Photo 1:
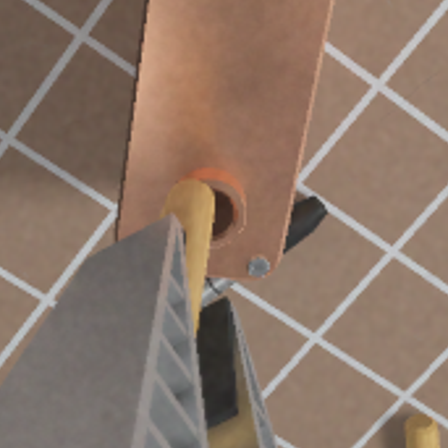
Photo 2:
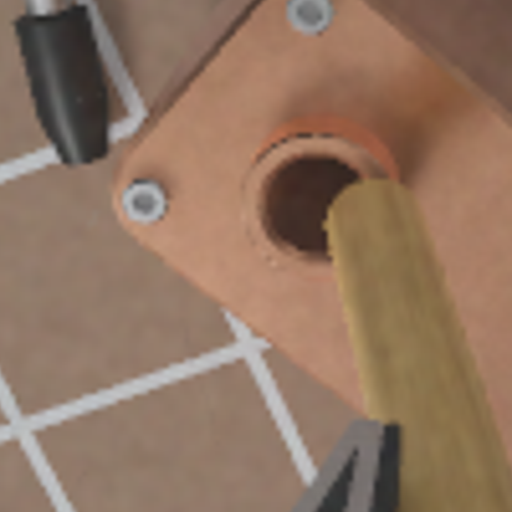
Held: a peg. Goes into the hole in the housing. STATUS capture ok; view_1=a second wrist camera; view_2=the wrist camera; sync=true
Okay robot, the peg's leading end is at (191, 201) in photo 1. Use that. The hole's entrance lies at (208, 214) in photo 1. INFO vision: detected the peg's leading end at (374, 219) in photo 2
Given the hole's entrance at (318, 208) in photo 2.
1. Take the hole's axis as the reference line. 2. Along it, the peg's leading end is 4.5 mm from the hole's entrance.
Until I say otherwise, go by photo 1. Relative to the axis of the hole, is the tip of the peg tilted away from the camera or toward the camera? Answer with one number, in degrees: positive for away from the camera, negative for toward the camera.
10.4

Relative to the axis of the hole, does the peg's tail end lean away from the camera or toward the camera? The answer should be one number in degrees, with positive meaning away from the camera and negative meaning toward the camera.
-10.4

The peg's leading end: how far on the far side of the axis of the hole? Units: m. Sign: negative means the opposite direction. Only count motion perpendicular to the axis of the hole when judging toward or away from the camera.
-0.0054

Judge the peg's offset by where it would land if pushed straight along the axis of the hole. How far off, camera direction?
5.4 mm too close to the camera.

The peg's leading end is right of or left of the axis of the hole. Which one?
left

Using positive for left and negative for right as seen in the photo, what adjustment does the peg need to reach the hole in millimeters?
-3.8 mm

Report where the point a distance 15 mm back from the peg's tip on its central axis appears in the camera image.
(186, 218)

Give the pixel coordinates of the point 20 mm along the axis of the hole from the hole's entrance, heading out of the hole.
(209, 254)

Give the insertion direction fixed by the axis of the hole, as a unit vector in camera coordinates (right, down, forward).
[-0.03, -0.38, 0.92]

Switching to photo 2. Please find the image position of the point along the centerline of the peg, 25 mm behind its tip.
(401, 315)

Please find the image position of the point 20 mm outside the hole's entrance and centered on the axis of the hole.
(298, 273)

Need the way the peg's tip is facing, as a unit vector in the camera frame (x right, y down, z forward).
[-0.21, -0.42, 0.88]

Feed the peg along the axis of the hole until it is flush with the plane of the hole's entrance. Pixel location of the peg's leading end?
(377, 205)

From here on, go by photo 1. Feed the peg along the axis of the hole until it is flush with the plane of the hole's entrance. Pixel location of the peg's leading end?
(191, 193)
